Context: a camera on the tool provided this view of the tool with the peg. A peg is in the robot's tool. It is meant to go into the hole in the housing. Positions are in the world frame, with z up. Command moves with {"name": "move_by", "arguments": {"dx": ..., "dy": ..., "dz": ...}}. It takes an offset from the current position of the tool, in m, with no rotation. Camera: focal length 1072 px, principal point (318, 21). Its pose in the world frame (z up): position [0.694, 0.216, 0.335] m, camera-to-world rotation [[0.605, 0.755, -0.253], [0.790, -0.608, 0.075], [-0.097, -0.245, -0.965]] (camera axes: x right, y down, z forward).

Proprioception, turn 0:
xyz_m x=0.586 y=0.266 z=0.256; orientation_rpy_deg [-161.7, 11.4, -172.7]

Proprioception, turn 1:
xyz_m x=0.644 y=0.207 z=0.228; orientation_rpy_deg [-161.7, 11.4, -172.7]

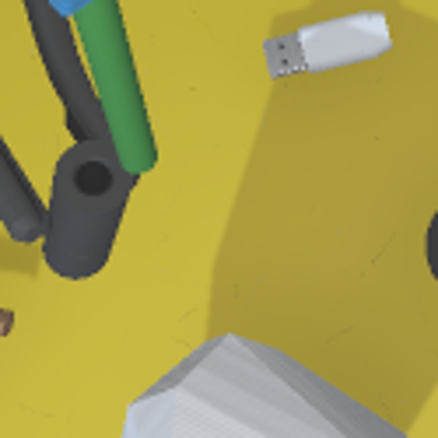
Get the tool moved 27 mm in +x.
{"name": "move_by", "arguments": {"dx": 0.027, "dy": 0.000, "dz": 0.000}}
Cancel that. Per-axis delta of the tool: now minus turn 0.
x=0.058 y=-0.059 z=-0.028
